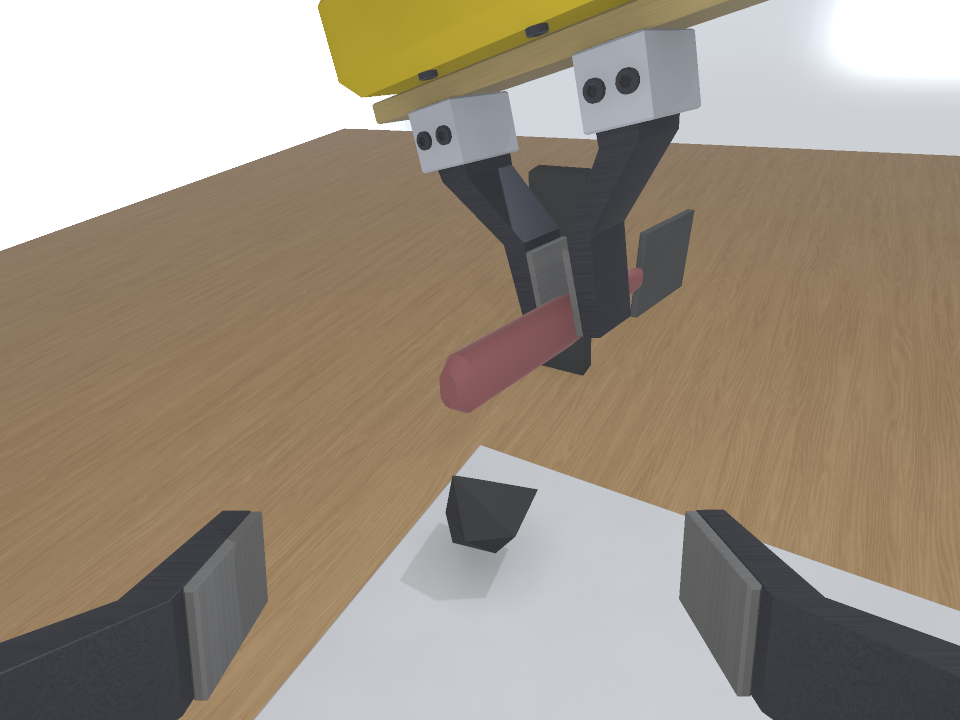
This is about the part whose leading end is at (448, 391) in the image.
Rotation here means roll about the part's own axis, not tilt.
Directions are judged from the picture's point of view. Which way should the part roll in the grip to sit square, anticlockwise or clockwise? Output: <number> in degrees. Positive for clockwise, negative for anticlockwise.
-15.1
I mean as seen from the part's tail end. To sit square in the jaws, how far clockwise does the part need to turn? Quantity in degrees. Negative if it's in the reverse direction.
+15.1
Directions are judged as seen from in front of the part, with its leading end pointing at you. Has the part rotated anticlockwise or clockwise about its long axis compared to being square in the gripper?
Clockwise
